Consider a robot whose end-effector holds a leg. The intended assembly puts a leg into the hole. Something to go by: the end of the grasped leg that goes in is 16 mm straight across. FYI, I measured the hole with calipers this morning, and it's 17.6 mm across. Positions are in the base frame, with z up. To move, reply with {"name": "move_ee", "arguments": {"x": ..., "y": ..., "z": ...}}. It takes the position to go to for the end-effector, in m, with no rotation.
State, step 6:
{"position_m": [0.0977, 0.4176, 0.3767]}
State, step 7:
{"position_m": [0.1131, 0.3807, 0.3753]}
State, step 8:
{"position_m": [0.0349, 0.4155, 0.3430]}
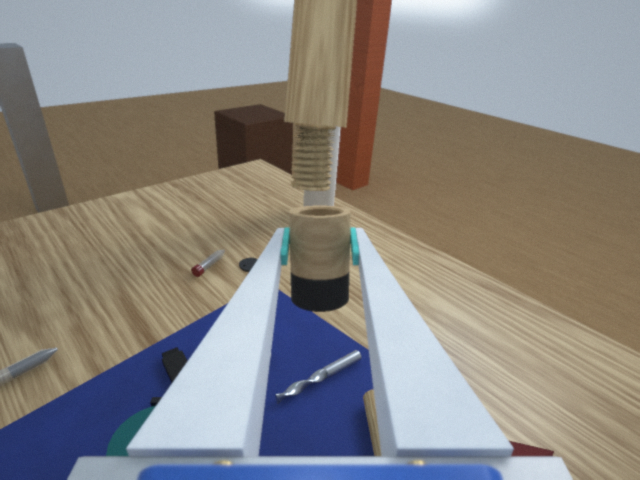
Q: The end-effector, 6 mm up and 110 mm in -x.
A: {"name": "move_ee", "arguments": {"x": -0.0751, "y": 0.4155, "z": 0.3490}}
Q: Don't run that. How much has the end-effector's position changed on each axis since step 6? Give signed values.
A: [-0.0628, -0.0021, -0.0337]
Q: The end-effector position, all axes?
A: [0.0349, 0.4155, 0.3430]
